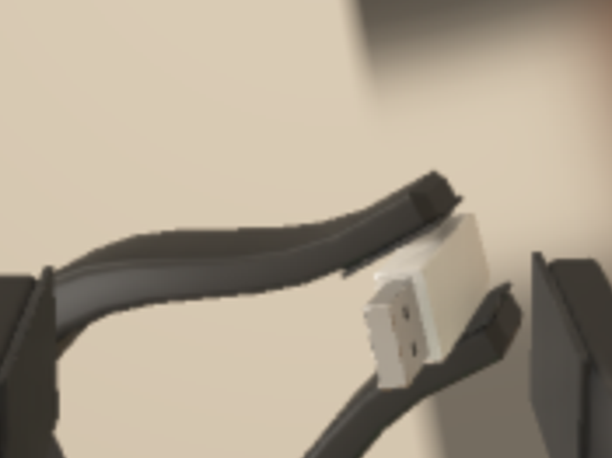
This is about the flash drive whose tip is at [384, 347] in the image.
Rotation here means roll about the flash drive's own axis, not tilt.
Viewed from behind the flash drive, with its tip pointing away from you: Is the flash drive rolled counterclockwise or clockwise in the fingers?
counterclockwise
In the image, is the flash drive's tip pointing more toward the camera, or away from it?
toward
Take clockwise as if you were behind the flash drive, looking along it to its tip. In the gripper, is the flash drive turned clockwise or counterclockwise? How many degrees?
counterclockwise, 17.8 degrees
